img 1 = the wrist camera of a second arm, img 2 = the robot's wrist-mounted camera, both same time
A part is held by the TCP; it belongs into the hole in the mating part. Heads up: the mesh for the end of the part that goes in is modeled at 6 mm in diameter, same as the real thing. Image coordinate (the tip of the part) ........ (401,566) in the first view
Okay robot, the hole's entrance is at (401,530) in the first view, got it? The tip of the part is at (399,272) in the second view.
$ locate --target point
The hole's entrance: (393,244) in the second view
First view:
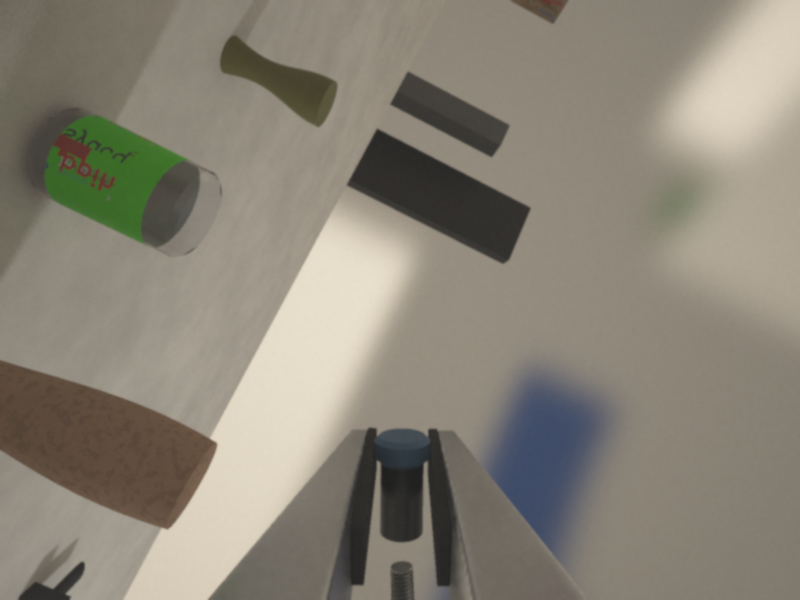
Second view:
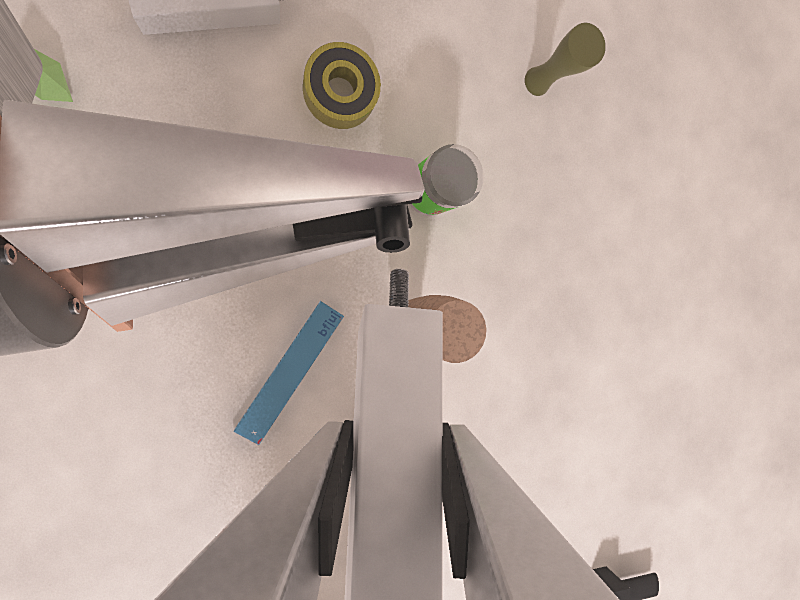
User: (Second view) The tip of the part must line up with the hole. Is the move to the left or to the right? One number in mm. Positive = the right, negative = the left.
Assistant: -1.2
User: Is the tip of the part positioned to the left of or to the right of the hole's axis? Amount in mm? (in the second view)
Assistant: Right, 1.2 mm
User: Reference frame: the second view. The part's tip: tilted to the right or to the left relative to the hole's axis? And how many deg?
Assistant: Right, 6°
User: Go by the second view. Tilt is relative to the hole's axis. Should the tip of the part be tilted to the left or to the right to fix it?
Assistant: The tip should be tilted to the left.
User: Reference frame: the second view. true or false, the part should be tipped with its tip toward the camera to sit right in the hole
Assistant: true
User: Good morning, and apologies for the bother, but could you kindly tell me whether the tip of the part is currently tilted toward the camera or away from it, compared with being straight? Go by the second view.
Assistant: Away
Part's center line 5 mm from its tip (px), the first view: (402,586)
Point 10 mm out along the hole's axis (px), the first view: (400,569)
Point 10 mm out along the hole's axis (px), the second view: (395,273)
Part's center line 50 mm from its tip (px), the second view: (395,438)
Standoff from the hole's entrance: 9.9 mm
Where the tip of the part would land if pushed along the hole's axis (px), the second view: (397,244)
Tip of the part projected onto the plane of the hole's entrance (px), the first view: (401,528)
